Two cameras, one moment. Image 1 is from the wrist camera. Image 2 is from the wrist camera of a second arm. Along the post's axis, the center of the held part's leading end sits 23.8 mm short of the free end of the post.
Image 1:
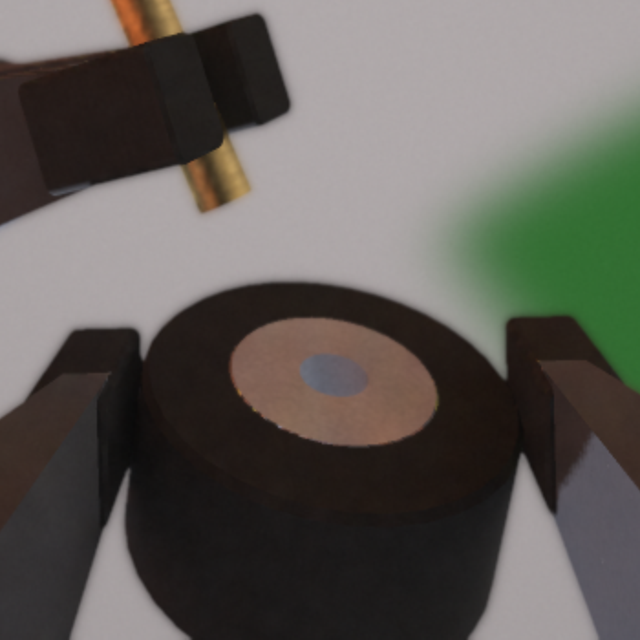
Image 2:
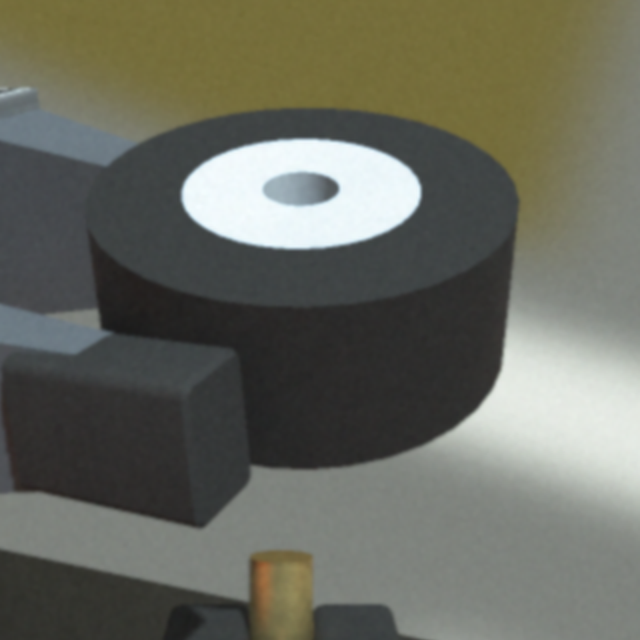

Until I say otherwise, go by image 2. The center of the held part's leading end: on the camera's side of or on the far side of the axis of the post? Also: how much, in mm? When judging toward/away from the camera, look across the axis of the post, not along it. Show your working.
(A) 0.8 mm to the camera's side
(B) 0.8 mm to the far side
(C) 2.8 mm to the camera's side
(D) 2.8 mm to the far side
Image 2: leading end at [303, 337], post at [281, 556]
Image 1: leading end at [333, 374], post at [226, 202]
Let g be the gap along the axis, d the offset away from image 2's camera, and s the offset to the right in image 2
s ≈ 2.5 mm
In image 2 it looks 23.8 mm out along the axis: 0.98 g + 0.19 d = 23.8
In image 1 it looks 3.7 mm across the axis (right is positive): 0.8 d + 0.6 s = 3.7
Solving: g = 23.8 mm, d = 2.8 mm
Final answer: D

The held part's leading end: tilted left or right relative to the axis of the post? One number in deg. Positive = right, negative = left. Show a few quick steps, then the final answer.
Leading end at [303, 337]
10 mm back along its center line: [302, 263]
If it were straight, that would be at [302, 251]
The difference has a component of 1.4 px left
At about 8.82 px/mm, that's 1.4 / 8.82 = 0.2 mm
Its tail end leans asin(0.2 / 10) = 1° that way, so its leading end points right
Final answer: 1

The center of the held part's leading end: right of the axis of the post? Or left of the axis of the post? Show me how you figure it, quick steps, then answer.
Leading end at [303, 337], post at [281, 556]
Gap along the axis ≈ 23.8 mm
Pushed straight on, it lands at [303, 551]
Its miss has a component of 22.5 px right
Scale that way ≈ 9.03 px/mm
Offset = 22.5 / 9.03 = 2.5 mm
Final answer: right

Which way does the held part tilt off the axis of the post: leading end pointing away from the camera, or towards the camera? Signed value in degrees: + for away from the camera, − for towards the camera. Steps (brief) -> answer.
If it were straight, the held part would be seen about 91° from end-on
It's seen about 55° from end-on
Its tail end leans 91 - 55 = 36° towards the camera, so its leading end points away from the camera
Final answer: 36

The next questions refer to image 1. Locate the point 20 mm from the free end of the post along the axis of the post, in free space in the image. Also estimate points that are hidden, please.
[293, 359]

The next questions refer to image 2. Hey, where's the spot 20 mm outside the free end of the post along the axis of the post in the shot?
[281, 371]

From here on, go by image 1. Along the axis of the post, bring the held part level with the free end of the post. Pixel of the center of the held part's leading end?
[254, 188]
